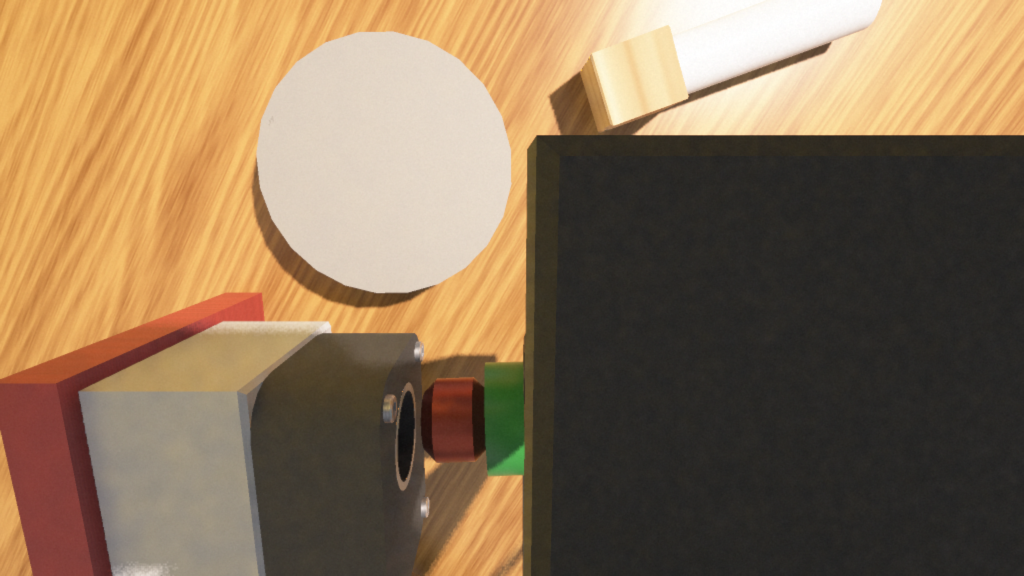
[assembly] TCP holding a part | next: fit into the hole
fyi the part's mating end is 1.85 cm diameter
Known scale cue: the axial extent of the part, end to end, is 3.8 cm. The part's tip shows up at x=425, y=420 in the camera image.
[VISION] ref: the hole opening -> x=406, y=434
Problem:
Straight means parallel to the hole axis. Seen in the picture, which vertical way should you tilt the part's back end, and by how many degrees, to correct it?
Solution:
Down, 2°
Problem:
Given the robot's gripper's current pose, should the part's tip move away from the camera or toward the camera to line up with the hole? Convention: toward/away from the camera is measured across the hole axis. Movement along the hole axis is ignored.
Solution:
toward
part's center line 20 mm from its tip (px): x=513, y=417
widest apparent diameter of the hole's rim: 92 px
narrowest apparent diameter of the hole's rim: 17 px
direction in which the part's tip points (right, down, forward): [-1.00, 0.04, -0.01]
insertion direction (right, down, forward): [-1.00, 0.00, 0.00]
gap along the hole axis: 0.0035 m
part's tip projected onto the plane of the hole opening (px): x=410, y=420
